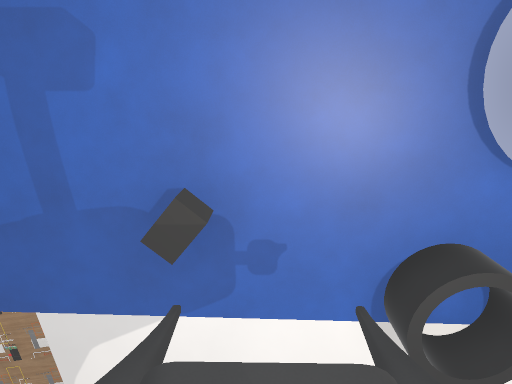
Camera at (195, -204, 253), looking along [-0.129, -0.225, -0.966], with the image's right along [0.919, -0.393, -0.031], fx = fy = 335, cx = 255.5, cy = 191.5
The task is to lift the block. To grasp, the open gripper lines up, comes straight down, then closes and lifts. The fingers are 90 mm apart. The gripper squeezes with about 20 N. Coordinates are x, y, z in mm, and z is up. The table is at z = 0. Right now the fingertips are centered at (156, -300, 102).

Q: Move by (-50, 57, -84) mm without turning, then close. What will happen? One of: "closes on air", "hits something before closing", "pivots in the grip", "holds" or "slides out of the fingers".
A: slides out of the fingers

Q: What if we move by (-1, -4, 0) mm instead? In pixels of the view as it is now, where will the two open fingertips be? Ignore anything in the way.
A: (182, 315) and (356, 317)

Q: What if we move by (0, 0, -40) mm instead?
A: (196, 271) and (339, 272)
